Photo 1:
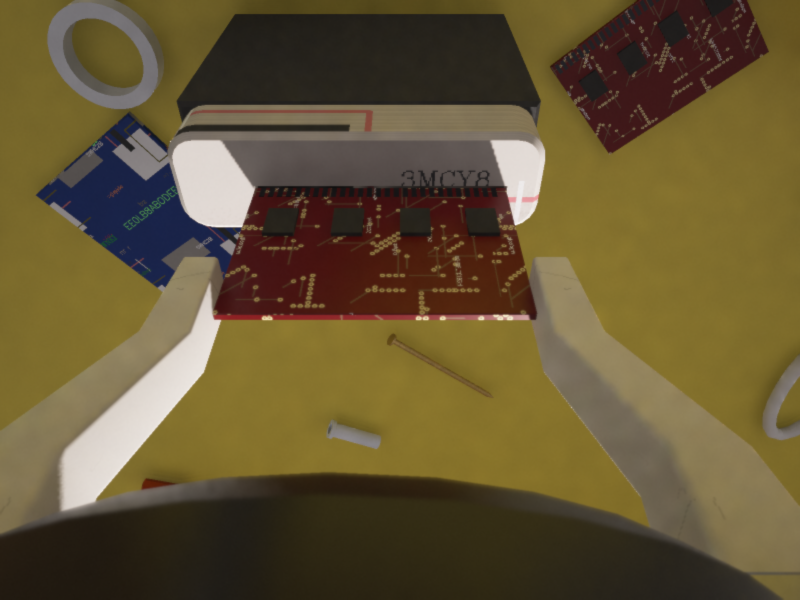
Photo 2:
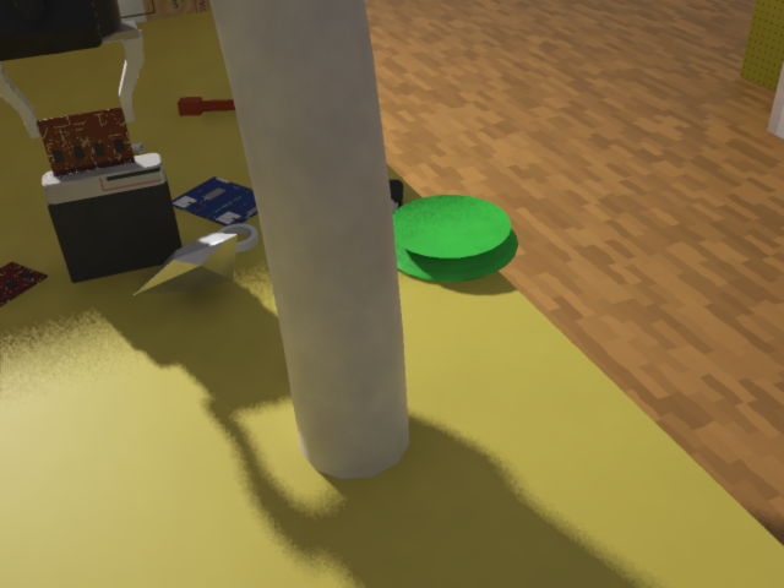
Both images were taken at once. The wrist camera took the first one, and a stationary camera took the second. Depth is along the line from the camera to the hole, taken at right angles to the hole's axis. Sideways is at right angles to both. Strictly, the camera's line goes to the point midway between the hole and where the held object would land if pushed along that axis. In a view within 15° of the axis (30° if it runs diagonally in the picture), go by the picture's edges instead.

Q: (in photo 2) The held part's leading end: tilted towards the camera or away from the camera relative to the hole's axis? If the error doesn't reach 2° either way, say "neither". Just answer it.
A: neither
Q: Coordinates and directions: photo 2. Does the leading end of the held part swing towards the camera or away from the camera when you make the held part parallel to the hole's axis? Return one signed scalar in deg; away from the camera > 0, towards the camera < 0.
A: 0
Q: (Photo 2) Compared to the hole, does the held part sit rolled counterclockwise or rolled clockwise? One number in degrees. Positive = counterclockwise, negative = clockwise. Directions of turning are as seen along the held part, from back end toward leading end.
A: 0
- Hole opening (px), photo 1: [380, 190]
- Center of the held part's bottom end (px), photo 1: [380, 190]
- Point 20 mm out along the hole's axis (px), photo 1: [378, 242]
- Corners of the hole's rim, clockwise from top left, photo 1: [253, 185], [507, 185], [506, 195], [255, 195]
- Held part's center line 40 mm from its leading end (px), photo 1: [375, 309]
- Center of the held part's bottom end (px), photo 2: [95, 168]
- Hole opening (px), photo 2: [95, 168]
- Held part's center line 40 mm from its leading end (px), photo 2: [80, 116]
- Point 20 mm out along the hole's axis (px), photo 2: [88, 143]
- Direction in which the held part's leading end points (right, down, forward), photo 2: [0.04, 0.81, 0.58]
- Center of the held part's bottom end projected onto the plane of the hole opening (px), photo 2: [95, 168]
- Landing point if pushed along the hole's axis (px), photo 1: [380, 190]
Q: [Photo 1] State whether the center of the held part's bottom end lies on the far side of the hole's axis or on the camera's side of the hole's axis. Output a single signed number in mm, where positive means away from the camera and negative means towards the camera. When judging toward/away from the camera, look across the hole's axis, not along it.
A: 0
